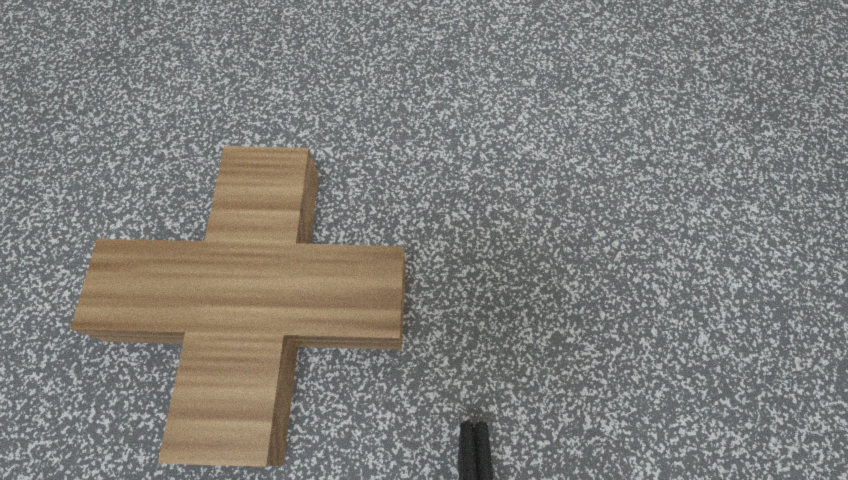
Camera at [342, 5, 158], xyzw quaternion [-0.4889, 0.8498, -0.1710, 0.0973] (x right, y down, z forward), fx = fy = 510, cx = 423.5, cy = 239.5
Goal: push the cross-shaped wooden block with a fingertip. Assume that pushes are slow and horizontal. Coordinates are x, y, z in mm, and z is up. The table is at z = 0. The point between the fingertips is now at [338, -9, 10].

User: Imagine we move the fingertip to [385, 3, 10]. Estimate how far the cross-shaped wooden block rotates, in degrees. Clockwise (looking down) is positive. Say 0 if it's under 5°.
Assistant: -11

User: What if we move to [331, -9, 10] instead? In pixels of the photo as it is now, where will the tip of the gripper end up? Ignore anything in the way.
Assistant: [487, 464]

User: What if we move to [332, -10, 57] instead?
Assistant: [520, 460]

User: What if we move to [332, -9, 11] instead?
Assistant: [486, 461]
